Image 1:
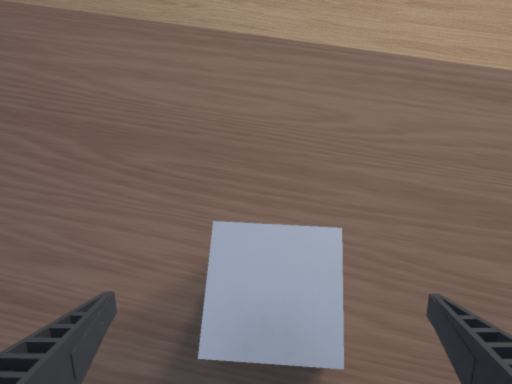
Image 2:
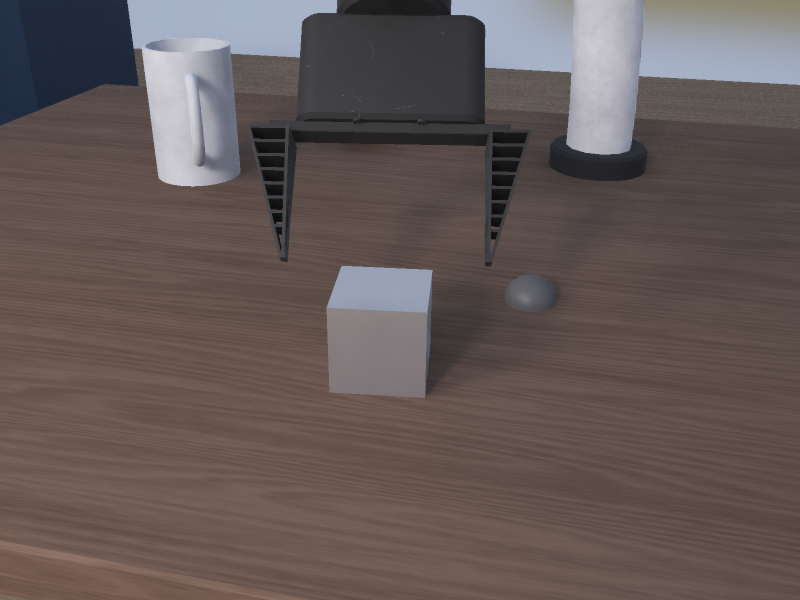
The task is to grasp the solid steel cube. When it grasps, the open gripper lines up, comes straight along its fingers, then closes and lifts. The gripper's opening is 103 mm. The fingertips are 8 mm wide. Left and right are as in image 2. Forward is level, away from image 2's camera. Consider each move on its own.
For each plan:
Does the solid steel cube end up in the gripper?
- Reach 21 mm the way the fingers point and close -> Yes.
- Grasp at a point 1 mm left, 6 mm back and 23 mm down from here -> Yes.
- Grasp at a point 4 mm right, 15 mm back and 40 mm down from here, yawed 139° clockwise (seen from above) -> No.
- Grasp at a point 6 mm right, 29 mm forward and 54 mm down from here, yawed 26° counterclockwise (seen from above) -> No.
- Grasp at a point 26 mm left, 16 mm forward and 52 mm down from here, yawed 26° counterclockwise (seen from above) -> No.
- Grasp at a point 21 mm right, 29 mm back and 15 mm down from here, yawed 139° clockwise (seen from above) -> No.
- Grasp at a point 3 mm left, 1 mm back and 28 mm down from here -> Yes.
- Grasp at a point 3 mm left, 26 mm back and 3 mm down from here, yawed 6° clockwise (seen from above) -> No.
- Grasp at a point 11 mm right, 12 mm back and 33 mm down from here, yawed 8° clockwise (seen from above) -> Yes.
